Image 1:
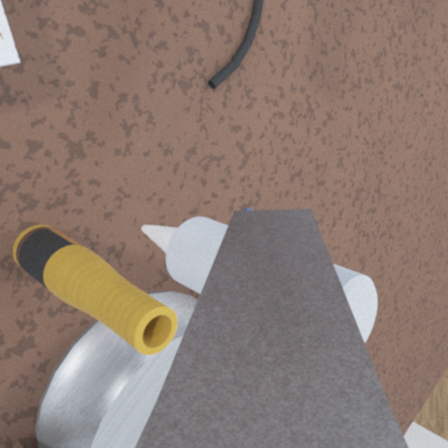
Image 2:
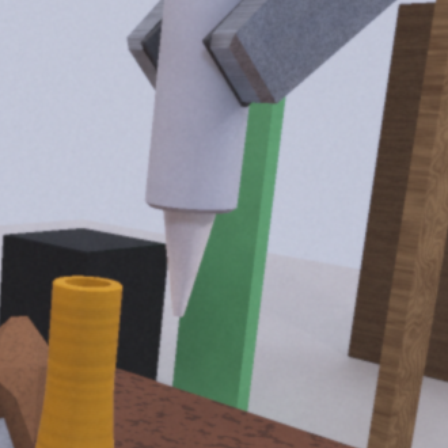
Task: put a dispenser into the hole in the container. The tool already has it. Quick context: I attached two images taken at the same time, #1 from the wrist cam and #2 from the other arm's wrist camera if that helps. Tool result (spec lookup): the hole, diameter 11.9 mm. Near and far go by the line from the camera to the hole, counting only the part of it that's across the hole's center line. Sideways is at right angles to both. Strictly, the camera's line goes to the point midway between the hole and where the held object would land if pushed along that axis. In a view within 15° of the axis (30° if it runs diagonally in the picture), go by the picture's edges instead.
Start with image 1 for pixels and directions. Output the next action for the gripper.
Shift the dispenser 25.9 mm toward the bottom of the picture and 28.1 mm to the far side. Then push it straight in.
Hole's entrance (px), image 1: (157, 331)
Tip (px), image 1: (144, 228)
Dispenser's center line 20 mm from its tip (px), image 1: (184, 245)
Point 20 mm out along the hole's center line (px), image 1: (194, 357)
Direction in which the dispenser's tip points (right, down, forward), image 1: [-0.72, -0.21, 0.67]
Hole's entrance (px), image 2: (87, 282)
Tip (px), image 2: (178, 315)
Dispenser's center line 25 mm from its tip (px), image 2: (190, 202)
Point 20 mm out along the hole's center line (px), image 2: (93, 204)
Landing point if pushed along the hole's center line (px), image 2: (177, 316)
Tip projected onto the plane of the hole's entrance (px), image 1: (144, 228)
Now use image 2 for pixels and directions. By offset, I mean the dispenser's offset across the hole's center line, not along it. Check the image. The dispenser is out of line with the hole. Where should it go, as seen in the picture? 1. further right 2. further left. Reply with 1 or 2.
2
